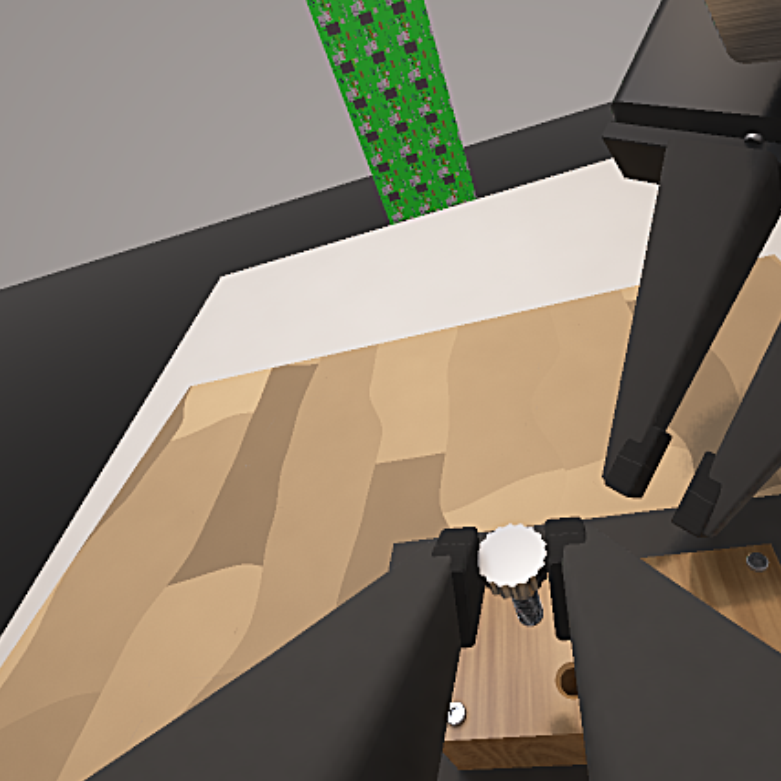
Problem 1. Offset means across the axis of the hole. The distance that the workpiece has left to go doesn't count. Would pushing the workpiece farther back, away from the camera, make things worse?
Yes
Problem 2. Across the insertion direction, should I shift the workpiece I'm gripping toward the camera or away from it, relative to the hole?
I should shift it toward the camera.
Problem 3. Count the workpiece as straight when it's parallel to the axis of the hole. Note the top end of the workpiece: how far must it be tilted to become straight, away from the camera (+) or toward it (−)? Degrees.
-2°
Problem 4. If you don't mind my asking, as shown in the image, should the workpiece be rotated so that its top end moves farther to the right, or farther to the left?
Its top end should move 2° farther to the left.
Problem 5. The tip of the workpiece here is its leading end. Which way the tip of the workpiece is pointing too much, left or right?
It points too much to the left.
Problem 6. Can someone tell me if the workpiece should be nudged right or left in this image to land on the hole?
It should be nudged right.
